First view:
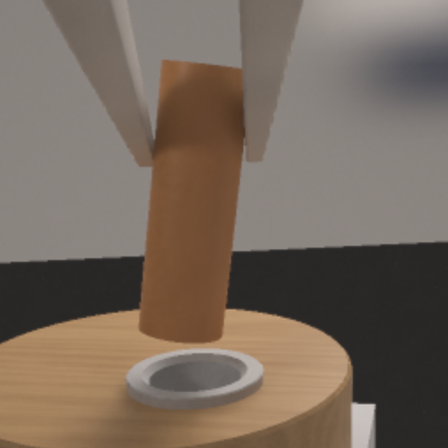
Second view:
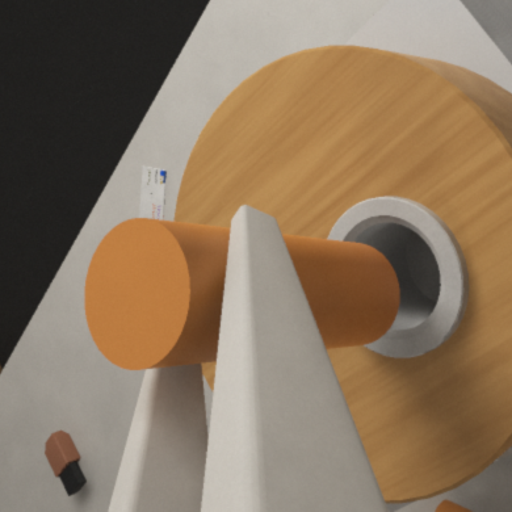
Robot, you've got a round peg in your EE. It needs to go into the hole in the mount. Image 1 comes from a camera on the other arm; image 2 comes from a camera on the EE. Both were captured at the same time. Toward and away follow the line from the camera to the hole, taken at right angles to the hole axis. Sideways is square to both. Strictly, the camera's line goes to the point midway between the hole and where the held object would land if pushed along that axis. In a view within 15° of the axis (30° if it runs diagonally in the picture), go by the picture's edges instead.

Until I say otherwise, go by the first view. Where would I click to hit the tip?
[180, 331]
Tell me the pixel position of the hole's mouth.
[194, 371]
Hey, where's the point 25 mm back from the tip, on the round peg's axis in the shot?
[189, 247]
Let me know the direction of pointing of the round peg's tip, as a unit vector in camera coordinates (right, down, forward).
[-0.11, 0.96, 0.26]
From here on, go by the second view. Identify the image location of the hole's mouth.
[387, 276]
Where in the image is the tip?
[353, 293]
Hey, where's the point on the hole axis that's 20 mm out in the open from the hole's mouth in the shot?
[345, 289]
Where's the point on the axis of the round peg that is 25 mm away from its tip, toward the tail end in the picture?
[298, 293]
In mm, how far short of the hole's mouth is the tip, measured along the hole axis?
12.7 mm
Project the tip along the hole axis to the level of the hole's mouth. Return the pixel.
[380, 285]
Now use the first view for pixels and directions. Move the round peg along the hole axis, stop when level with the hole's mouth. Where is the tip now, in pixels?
[183, 371]
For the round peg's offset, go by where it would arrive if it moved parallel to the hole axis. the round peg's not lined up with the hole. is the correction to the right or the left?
to the right
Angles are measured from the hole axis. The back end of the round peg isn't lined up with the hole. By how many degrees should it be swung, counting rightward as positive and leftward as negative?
-9°
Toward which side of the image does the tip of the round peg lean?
Left
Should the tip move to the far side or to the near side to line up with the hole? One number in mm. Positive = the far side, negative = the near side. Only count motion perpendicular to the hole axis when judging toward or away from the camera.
-0.3
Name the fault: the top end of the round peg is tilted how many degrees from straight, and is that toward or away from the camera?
3 degrees away from the camera
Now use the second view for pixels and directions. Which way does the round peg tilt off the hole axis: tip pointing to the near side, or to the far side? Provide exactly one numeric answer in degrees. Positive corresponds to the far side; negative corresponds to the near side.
6
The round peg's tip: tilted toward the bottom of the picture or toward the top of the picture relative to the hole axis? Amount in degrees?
down, 8°
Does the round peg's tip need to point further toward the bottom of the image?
No
